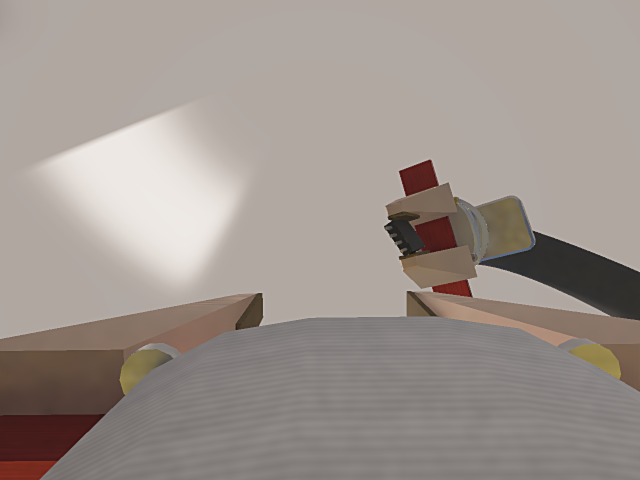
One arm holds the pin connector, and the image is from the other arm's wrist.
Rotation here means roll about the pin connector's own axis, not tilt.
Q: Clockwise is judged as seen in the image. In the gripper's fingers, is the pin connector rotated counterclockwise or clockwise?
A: Counterclockwise
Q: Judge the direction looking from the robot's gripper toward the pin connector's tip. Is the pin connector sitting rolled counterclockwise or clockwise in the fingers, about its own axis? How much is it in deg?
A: Clockwise, 18°
